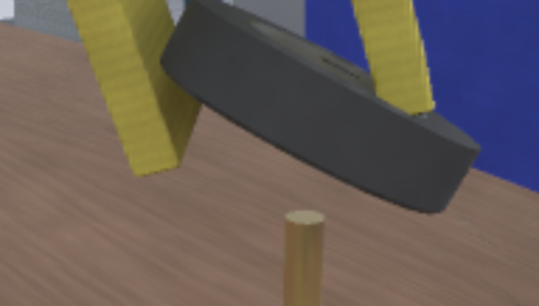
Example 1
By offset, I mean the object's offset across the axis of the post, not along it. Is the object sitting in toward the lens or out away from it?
in
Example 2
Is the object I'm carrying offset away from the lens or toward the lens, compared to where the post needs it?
It's offset toward the lens.
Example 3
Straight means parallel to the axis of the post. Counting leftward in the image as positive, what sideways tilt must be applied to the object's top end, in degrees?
26°
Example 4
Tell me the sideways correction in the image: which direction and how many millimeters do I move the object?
Right, 0.6 mm
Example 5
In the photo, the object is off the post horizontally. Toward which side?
The left side
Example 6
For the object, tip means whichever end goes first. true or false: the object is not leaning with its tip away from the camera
true
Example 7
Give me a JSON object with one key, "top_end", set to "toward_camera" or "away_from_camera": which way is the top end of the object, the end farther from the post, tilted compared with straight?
{"top_end": "away_from_camera"}
